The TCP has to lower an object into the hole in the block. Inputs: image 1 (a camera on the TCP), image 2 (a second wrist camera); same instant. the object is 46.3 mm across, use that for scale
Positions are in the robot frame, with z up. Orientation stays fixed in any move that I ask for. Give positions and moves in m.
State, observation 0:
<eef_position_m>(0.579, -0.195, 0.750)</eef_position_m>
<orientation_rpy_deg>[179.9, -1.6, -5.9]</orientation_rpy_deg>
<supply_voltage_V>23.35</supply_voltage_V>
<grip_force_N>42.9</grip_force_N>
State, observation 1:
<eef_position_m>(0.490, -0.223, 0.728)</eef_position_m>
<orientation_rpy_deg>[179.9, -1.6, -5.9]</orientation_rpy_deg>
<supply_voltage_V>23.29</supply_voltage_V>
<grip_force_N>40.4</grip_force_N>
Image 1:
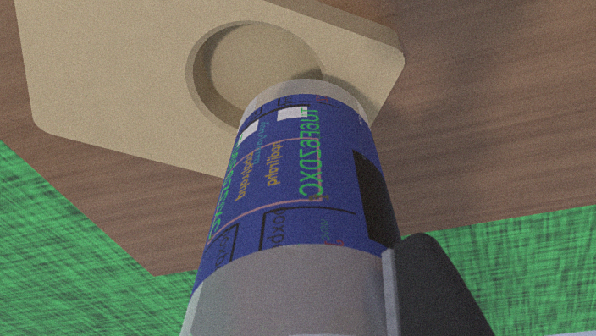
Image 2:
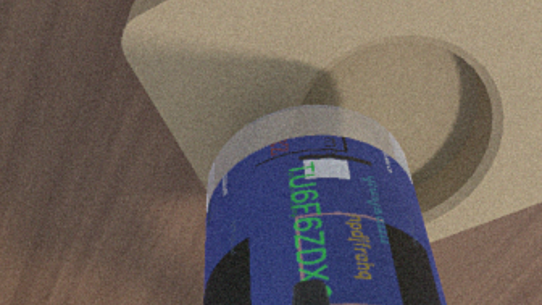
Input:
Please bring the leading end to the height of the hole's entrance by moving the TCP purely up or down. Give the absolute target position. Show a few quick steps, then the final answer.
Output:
Now at (0.490, -0.223, 0.728)
Move by (0.000, 0.000, -0.011)
x: 0.490 + 0.000 = 0.490
y: -0.223 + 0.000 = -0.223
z: 0.728 - 0.011 = 0.717
So: (0.490, -0.223, 0.717)
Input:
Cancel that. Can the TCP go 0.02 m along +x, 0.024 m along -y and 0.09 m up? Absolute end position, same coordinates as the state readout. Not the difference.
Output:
(0.510, -0.247, 0.818)
